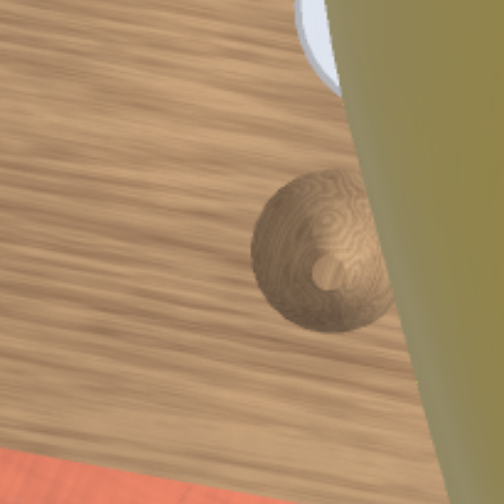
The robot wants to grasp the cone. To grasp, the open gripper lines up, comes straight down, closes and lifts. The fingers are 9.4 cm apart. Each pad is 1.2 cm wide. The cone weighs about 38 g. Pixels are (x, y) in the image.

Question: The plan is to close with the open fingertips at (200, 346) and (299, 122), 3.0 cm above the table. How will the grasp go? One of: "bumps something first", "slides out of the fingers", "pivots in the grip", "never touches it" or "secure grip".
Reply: never touches it
